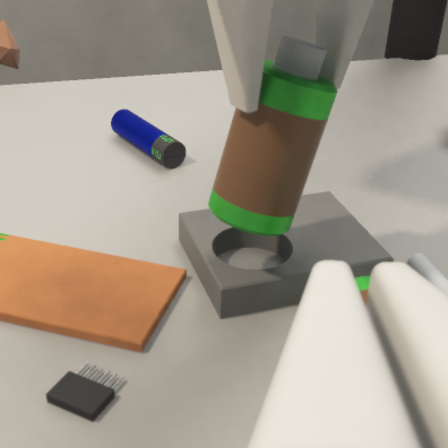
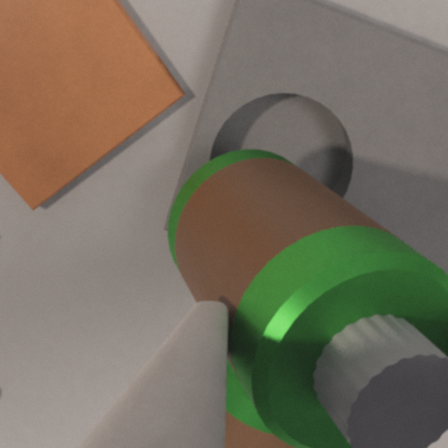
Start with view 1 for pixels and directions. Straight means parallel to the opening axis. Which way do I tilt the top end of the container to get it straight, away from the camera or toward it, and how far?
Toward the camera, 11 degrees
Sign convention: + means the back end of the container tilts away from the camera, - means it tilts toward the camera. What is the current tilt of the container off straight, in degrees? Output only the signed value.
+11
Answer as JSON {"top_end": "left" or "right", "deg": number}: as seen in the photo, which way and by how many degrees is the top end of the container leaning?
{"top_end": "right", "deg": 14}
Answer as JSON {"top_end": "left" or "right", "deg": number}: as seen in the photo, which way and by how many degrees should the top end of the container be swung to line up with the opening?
{"top_end": "left", "deg": 14}
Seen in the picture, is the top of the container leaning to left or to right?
right
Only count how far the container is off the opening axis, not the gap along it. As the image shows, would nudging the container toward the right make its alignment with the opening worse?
No
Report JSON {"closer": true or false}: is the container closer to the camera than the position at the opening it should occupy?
{"closer": true}
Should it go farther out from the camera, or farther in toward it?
Farther out from the camera, 13 mm.
